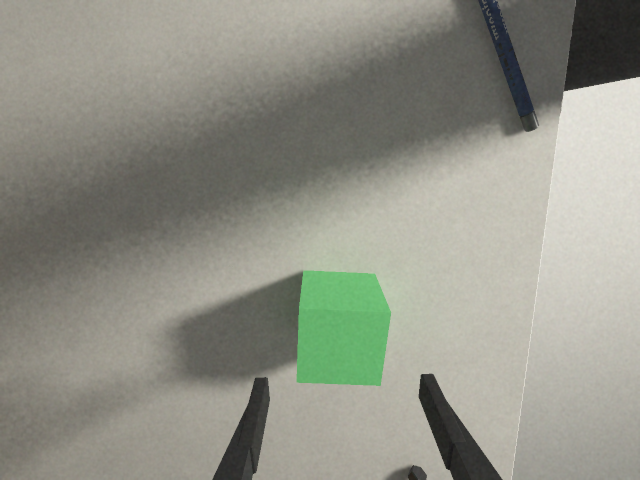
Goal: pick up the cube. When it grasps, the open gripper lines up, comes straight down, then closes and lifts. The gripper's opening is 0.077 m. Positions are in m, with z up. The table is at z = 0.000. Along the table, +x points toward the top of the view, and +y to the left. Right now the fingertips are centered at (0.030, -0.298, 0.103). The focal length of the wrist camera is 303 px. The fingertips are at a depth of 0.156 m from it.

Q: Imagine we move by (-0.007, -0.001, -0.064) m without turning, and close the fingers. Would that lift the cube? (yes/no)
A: yes

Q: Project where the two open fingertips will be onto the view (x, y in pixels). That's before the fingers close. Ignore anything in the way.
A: (285, 327) and (392, 325)

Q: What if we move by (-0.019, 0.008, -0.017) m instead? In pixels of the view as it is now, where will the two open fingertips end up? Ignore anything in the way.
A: (261, 392) and (393, 389)

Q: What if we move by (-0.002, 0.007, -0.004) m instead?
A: (256, 385) and (402, 382)

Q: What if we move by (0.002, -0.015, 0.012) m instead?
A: (297, 404) and (459, 401)

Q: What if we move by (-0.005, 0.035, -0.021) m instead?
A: (215, 367) and (347, 364)

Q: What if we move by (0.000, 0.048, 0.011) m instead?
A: (165, 406) and (326, 403)

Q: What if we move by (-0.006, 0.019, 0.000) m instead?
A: (233, 398) and (381, 394)

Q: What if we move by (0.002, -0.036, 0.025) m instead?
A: (343, 430) and (520, 426)

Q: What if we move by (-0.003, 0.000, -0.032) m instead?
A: (277, 352) and (402, 349)
